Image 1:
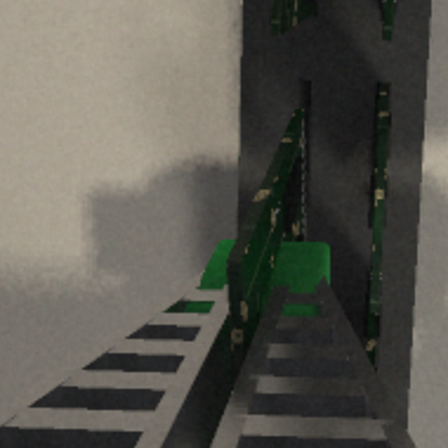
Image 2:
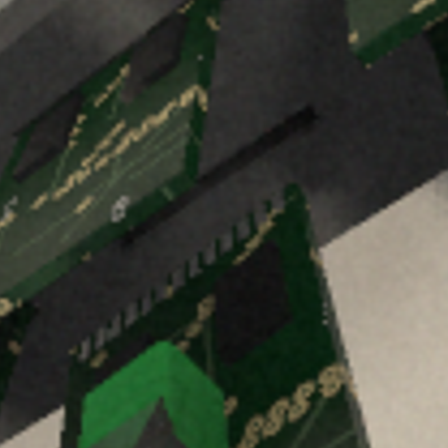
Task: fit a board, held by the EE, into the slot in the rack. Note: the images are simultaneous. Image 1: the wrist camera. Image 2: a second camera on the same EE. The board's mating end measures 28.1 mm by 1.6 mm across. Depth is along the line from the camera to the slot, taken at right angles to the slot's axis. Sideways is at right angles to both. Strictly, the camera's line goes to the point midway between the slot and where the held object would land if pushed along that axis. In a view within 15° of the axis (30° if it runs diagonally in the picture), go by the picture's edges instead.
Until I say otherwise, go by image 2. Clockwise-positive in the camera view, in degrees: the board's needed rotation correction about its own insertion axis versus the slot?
2°
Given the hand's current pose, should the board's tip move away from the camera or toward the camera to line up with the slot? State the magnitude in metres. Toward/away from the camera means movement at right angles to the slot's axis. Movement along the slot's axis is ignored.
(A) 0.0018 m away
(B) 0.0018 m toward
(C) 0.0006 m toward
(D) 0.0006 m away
A
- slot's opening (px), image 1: (304, 144)
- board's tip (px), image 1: (301, 181)
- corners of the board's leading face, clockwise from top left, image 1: (295, 108), (304, 108), (306, 250), (298, 250)
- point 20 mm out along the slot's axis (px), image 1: (291, 174)
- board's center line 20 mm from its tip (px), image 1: (282, 239)
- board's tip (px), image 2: (183, 273)
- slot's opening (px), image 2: (210, 182)
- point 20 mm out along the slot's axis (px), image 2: (199, 273)
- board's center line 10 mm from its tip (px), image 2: (185, 325)
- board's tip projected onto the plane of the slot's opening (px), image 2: (198, 167)
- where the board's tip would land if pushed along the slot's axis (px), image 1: (315, 145)
